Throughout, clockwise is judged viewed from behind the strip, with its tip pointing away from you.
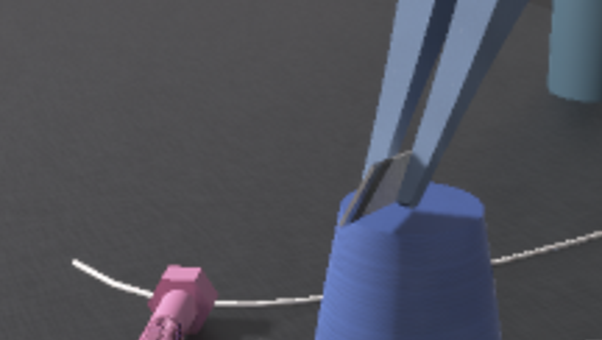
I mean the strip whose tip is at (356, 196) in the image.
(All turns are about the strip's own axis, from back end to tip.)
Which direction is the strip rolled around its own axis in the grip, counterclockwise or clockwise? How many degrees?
26 degrees counterclockwise
